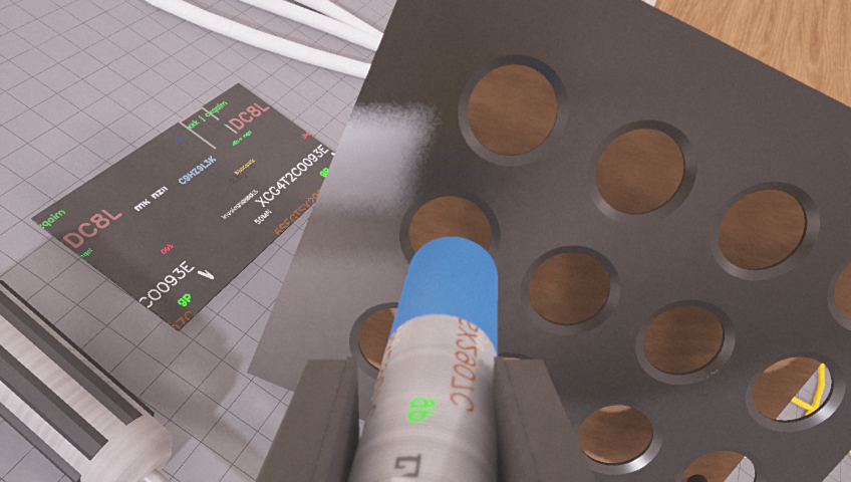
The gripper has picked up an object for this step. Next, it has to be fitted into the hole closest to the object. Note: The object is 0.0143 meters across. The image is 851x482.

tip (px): (452, 275)
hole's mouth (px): (449, 237)
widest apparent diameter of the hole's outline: 83 px
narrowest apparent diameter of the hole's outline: 78 px
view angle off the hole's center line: 20°
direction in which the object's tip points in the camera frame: [0.11, -0.44, 0.89]
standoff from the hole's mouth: 13.6 mm
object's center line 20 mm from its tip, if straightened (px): (451, 337)
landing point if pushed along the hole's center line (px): (453, 245)

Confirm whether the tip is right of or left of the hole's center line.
right

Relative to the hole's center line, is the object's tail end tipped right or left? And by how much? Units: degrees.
3° left

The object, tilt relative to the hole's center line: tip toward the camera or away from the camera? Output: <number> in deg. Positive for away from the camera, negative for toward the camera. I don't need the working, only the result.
-6

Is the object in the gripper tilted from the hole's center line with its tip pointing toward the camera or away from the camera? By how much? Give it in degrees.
6° toward

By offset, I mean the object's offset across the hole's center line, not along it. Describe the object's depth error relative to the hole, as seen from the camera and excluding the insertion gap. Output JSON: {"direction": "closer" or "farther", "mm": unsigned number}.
{"direction": "farther", "mm": 1.6}

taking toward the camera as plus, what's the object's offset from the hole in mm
-1.6 mm
